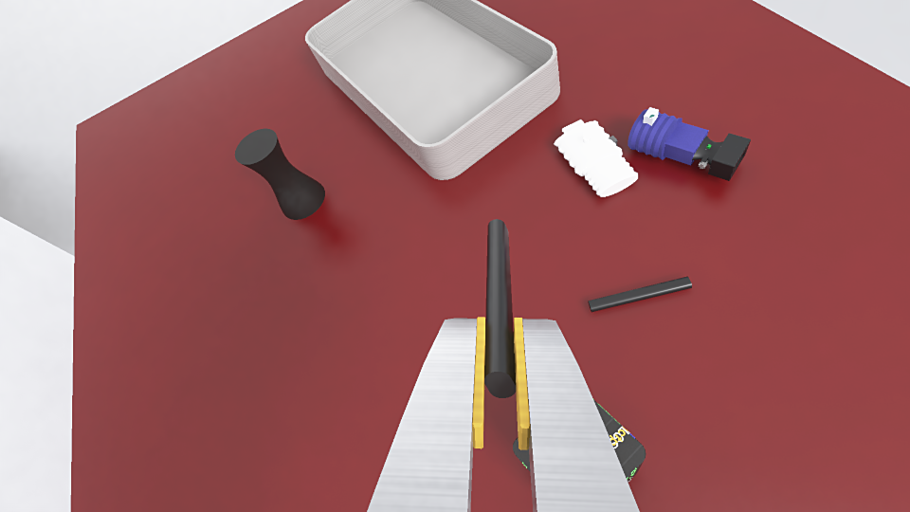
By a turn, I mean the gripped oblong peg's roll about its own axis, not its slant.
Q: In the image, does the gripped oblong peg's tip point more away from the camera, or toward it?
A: Away

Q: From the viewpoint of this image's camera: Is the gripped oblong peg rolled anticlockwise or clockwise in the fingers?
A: Anticlockwise
